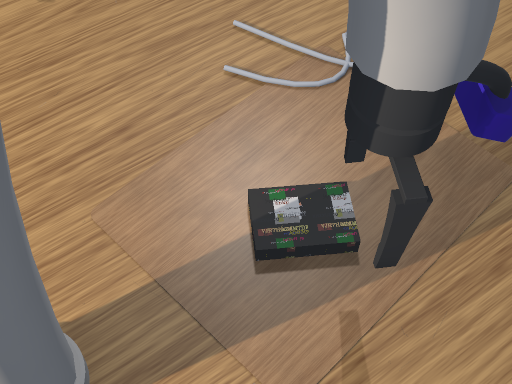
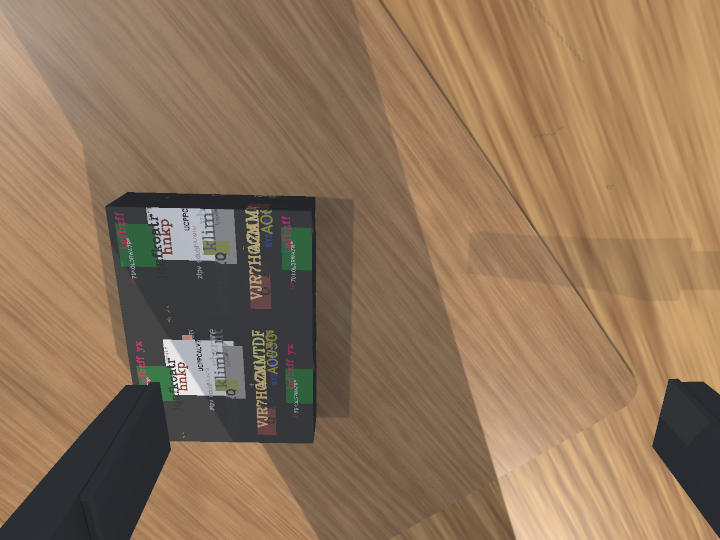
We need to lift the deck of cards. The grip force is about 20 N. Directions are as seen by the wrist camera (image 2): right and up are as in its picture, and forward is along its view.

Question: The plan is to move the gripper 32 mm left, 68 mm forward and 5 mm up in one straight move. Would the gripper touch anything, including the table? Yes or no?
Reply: No

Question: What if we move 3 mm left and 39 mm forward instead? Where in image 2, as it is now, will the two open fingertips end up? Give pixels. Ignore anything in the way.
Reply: (207, 375) and (565, 373)

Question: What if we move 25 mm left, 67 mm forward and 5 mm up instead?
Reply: (160, 340) and (457, 338)

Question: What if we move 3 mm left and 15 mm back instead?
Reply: (117, 440) and (691, 436)

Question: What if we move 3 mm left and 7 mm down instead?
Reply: (148, 456) and (641, 453)
